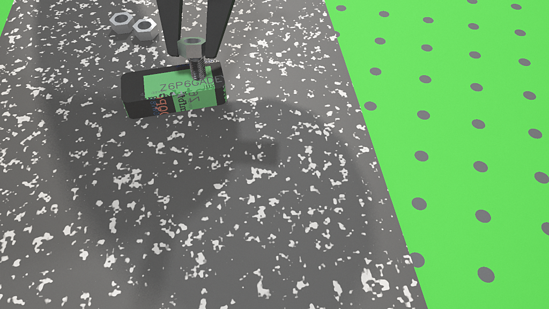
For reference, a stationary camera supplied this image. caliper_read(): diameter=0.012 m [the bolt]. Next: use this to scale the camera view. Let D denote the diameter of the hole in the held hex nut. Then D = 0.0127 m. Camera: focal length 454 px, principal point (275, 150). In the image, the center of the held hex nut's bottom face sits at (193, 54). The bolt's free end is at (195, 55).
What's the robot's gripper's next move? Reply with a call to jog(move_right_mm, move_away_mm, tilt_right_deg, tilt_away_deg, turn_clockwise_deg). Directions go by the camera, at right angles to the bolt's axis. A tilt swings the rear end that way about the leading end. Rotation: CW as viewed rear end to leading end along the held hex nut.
jog(1.4, 5.3, -7, -21, 0)
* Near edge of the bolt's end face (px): (196, 60)
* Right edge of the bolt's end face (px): (202, 54)
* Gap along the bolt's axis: 6.3 mm
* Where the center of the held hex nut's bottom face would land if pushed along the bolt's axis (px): (194, 60)
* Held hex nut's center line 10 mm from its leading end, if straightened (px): (191, 43)
